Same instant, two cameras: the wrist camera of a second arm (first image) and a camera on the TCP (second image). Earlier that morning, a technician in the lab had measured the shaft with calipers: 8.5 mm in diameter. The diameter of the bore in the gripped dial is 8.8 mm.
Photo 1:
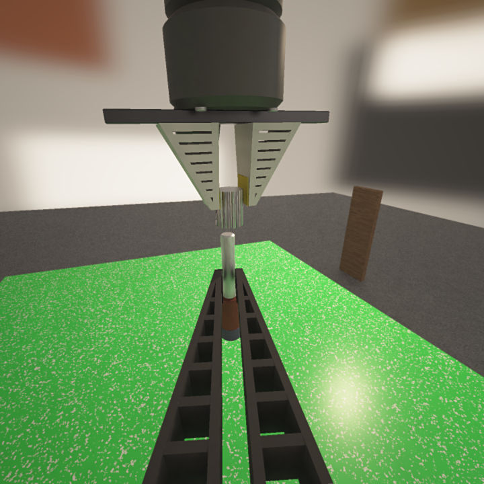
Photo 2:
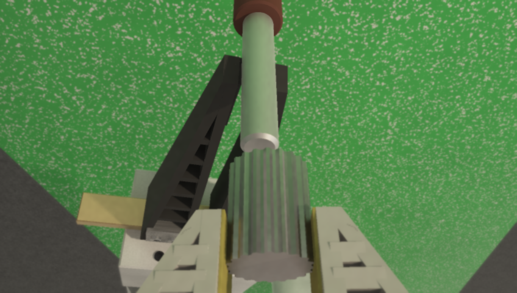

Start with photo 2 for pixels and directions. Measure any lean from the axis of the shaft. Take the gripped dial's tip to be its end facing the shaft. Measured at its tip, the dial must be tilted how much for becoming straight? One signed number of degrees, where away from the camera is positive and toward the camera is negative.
+2°
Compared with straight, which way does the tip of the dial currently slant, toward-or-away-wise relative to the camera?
Toward the camera
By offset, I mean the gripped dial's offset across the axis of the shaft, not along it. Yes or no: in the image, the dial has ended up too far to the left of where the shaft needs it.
No
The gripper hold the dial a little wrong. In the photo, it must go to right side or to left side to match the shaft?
Left side
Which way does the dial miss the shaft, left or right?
right
